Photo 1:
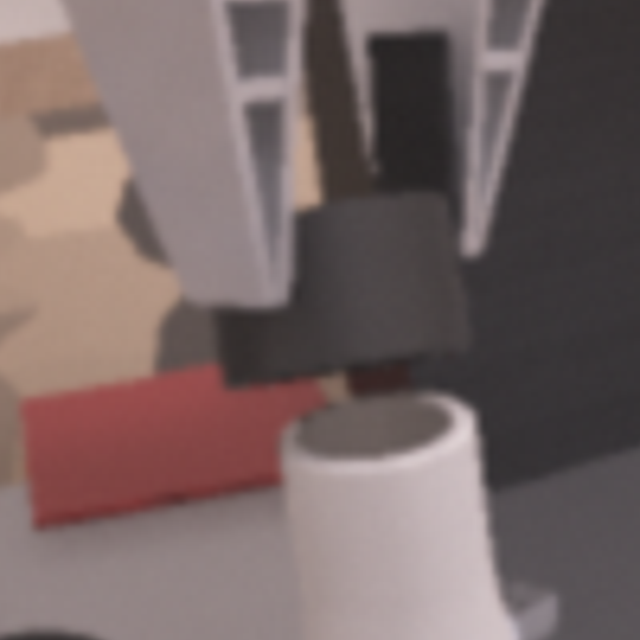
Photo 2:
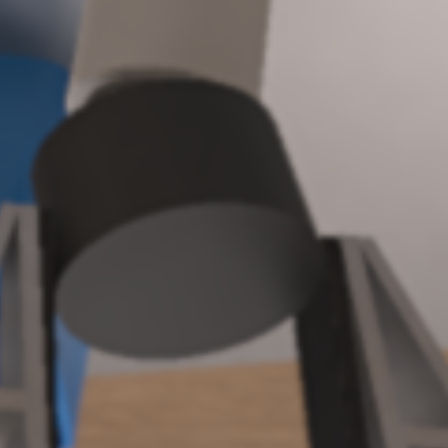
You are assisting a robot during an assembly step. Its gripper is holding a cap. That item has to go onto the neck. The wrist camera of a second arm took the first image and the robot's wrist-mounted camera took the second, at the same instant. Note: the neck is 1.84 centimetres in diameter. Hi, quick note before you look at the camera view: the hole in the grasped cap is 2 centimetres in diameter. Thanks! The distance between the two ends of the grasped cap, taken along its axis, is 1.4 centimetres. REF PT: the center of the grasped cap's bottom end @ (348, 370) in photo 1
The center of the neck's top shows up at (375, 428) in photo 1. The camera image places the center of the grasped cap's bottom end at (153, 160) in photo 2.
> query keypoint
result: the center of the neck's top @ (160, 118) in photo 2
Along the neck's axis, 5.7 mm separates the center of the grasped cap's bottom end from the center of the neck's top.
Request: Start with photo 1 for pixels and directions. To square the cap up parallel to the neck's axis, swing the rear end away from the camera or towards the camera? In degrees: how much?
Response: towards, 22°
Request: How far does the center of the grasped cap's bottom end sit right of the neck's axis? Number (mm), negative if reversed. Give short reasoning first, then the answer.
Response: Leading end at (348, 370), neck at (375, 428)
Gap along the axis ≈ 5.7 mm
Pushed straight on, it lands at (356, 427)
Its miss has a component of 18.6 px left
Scale that way ≈ 10.71 px/mm
Offset = 18.6 / 10.71 = 1.7 mm
=> -1.7
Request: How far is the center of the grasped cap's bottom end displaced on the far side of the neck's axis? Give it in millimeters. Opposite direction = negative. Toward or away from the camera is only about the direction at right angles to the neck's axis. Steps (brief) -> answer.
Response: Photo 1: leading end at (348, 370), neck at (375, 428)
Photo 2: leading end at (153, 160), neck at (160, 118)
Let g be the gap along the axis, d the offset away from photo 1's camera, and s the offset to the right in photo 1
s ≈ -1.7 mm
In photo 1 it looks 5.6 mm out along the axis: 0.92 g + 0.38 d = 5.6
In photo 2 it looks -0.1 mm across the axis (right is positive): 0.88 d + 0.47 s = -0.1
Solving: g = 5.8 mm, d = 0.8 mm
=> +0.8
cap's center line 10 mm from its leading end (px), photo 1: (329, 264)
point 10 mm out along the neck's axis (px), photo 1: (361, 328)
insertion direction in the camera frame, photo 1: [0.11, 0.97, 0.20]
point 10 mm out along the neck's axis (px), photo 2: (146, 209)
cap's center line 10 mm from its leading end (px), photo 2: (177, 246)
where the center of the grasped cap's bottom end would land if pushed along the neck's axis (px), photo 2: (160, 108)
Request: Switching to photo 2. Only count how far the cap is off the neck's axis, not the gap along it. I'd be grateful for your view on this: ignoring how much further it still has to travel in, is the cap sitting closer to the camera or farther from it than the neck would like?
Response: closer
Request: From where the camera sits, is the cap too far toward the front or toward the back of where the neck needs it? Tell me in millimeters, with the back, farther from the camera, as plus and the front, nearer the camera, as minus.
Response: -1.9 mm
